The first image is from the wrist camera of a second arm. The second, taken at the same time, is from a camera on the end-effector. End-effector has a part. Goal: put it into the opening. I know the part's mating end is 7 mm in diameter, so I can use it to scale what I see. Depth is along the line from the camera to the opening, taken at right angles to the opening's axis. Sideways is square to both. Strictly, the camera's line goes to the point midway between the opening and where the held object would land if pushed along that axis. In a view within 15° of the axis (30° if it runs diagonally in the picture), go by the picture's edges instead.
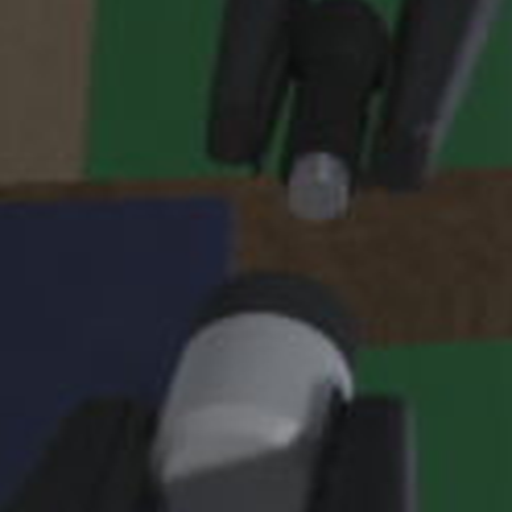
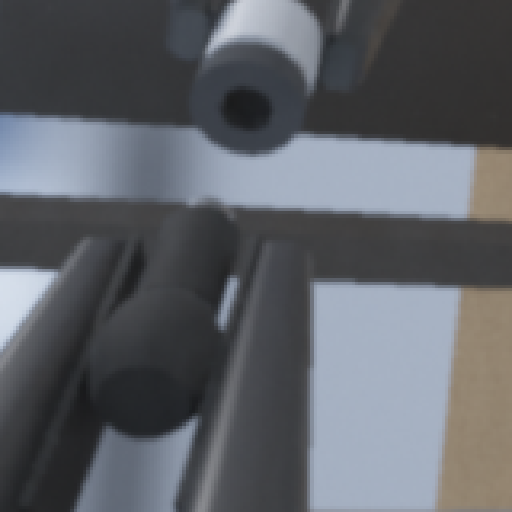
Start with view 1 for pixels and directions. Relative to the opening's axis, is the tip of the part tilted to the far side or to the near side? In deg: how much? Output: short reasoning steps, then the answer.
Tip at (315, 201)
30 mm back along its center line: (338, 58)
If it were straight, that would be at (346, 86)
The difference has a component of 26.3 px to the near side
At about 6.36 px/mm, that's 26.3 / 6.36 = 4.1 mm
Its tail end leans asin(4.1 / 30) = 8° that way, so its tip points to the far side
Final answer: far side, 8°
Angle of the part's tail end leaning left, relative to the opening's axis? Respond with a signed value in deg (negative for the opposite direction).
4
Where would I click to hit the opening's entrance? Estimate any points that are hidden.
(278, 335)
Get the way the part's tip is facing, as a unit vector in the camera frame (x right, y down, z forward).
[0.06, 0.66, -0.75]
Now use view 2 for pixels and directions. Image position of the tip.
(207, 218)
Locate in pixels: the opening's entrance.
(246, 109)
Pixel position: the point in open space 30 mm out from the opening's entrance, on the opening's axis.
(205, 231)
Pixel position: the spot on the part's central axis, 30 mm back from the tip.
(161, 351)
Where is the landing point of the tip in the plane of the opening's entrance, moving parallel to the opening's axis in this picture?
(245, 109)
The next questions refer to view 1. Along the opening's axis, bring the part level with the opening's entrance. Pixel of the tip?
(279, 335)
